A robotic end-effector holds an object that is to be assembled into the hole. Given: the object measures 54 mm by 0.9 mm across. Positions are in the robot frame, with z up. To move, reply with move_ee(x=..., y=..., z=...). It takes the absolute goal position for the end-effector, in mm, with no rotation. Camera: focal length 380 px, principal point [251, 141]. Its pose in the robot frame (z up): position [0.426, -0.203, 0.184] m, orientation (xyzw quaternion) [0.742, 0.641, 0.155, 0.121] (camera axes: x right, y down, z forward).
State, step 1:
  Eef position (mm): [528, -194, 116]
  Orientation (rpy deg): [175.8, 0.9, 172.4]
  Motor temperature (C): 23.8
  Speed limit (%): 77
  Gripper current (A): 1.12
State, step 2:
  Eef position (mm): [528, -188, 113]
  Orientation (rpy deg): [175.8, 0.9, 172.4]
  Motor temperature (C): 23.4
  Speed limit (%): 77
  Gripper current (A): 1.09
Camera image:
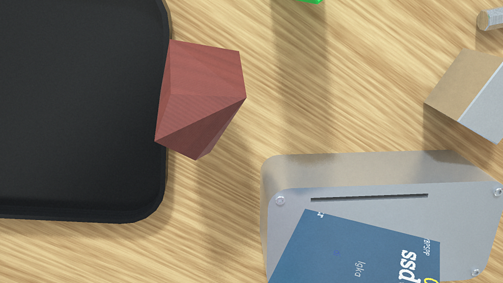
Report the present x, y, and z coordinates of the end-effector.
[528, -188, 113]

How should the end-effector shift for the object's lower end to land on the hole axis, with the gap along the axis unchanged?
move_ee(x=528, y=-180, z=113)

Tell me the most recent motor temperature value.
23.4 C
